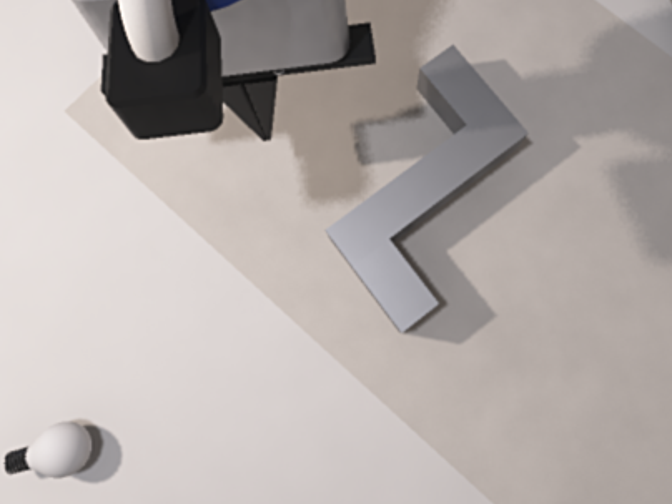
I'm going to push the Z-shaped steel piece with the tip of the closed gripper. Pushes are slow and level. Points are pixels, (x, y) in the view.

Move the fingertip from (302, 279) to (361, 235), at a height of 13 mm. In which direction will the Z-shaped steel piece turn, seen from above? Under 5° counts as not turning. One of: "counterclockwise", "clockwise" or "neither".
neither
